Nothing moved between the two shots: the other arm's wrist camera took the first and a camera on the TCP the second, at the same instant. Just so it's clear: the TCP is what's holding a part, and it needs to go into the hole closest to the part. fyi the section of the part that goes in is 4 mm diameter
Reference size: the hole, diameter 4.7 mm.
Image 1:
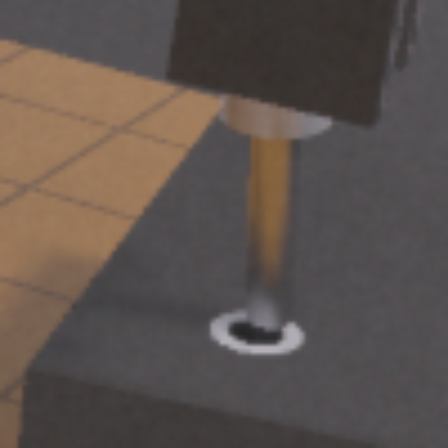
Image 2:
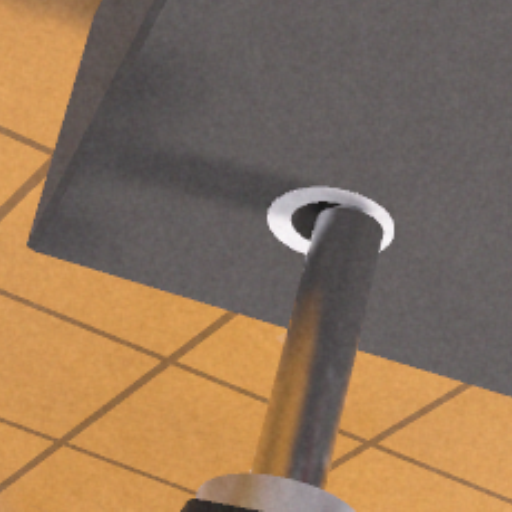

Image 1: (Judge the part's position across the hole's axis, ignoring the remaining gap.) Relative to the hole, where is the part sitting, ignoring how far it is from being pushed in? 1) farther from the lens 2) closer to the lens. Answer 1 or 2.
1
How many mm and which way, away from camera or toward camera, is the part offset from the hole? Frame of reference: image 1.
1.4 mm away from the camera.
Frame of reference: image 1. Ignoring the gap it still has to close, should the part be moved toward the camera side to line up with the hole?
Yes
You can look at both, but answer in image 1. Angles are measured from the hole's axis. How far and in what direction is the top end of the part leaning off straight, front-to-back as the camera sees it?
2° toward the camera
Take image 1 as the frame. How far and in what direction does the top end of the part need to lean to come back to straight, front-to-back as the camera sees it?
2° away from the camera
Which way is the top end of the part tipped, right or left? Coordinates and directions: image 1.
It's tipped left.
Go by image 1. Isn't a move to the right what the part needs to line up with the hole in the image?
No
